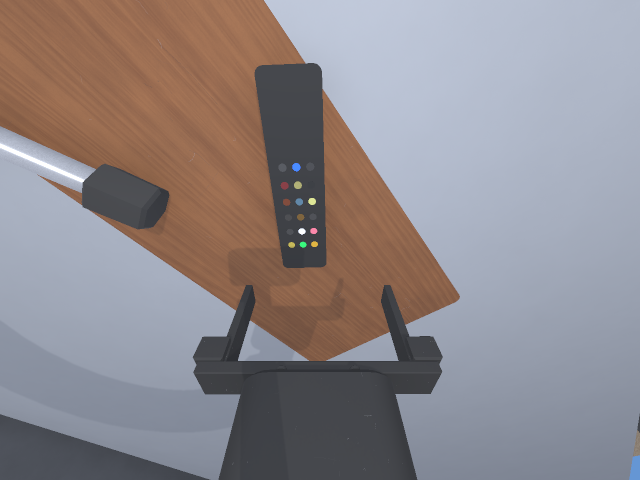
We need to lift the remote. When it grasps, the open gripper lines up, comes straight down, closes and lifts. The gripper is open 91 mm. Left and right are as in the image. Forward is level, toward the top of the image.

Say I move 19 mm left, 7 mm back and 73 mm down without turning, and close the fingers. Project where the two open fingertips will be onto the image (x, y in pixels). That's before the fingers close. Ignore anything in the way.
(253, 244) and (345, 244)

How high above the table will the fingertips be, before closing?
30 mm

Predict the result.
The fingers miss it, and close on air.

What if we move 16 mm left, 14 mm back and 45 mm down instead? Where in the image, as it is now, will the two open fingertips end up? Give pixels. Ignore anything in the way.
(251, 268) and (351, 268)

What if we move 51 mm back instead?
(263, 337) and (373, 337)

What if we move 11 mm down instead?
(257, 282) and (378, 282)

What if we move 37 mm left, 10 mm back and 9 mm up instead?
(200, 312) and (330, 312)
